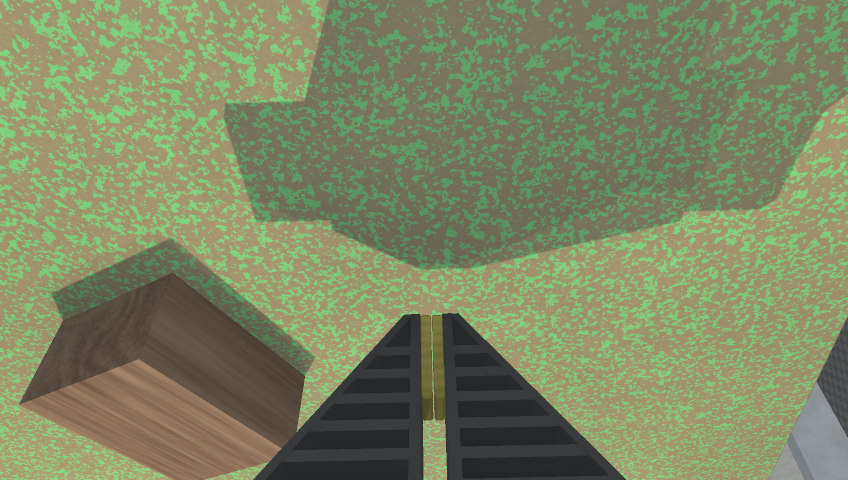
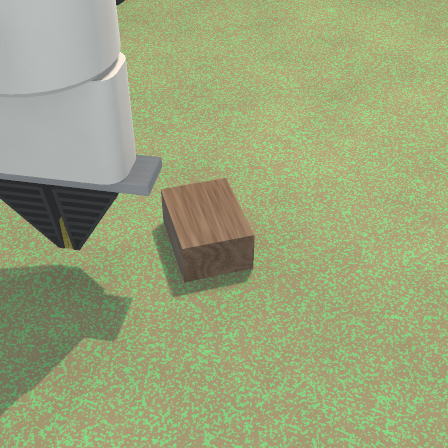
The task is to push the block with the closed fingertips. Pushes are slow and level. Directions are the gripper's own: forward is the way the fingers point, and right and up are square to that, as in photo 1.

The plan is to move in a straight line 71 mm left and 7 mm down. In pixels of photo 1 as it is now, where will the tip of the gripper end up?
[99, 354]

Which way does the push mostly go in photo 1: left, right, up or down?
left

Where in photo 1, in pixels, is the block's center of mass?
[179, 388]

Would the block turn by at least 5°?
Yes.

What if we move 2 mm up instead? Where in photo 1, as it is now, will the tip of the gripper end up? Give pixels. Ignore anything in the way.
[431, 321]
